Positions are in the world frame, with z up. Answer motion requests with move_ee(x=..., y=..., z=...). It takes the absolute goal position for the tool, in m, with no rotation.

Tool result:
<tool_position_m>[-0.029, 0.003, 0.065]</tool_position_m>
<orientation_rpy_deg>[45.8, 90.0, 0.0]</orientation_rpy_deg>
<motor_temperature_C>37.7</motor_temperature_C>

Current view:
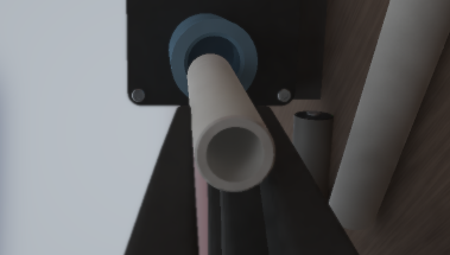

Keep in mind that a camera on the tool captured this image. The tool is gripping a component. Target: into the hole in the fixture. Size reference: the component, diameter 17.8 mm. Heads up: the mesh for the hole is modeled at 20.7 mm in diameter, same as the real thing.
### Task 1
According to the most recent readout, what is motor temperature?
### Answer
37.7 C

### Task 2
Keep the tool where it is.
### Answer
move_ee(x=-0.029, y=0.003, z=0.065)
